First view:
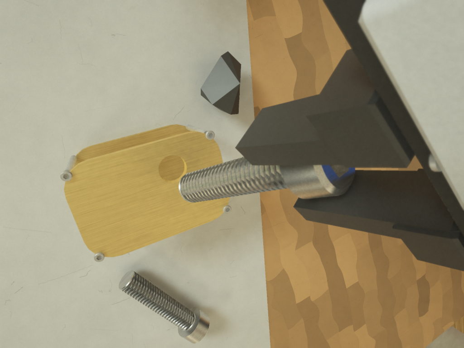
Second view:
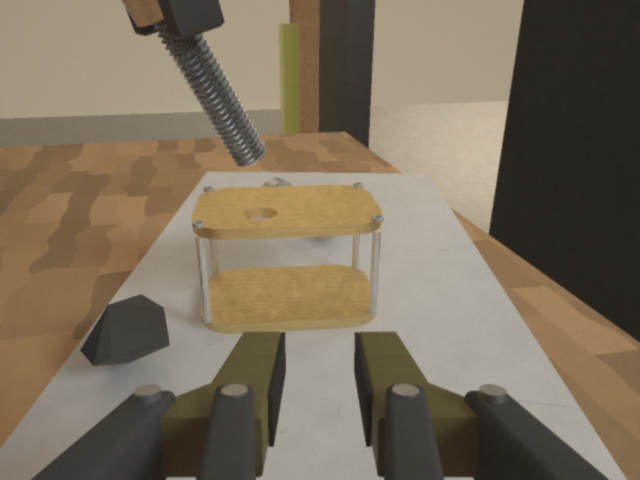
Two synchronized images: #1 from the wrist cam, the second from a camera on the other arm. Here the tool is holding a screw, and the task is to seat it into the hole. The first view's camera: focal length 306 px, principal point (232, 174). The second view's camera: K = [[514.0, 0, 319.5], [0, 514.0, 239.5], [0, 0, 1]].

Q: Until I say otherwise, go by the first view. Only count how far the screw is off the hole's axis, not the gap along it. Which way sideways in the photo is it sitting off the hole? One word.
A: right
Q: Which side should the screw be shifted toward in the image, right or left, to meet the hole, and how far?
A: Left, 5 mm
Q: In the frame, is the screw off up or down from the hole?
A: down
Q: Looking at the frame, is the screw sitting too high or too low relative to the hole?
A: Too low
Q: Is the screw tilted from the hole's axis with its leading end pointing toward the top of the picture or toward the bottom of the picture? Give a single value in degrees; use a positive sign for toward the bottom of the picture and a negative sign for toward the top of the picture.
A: 19.6
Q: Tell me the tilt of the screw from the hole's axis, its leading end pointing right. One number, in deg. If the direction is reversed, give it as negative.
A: -20.1
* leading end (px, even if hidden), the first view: (190, 187)
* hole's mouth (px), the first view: (172, 169)
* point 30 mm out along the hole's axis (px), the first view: (182, 179)
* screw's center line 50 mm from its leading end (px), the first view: (244, 176)
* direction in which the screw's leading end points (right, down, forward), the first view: [-0.66, 0.16, 0.74]
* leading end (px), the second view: (251, 157)
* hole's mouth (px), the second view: (259, 213)
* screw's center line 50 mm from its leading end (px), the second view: (206, 79)
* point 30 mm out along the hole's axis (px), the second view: (257, 163)
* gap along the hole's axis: 32 mm
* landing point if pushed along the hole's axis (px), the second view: (254, 209)
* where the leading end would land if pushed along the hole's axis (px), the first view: (179, 176)
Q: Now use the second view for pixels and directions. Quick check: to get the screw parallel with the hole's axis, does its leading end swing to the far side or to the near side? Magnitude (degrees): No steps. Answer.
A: near side, 15.7°
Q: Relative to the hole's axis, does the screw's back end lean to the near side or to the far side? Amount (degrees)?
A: near side, 15.7°
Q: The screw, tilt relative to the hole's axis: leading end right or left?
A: right
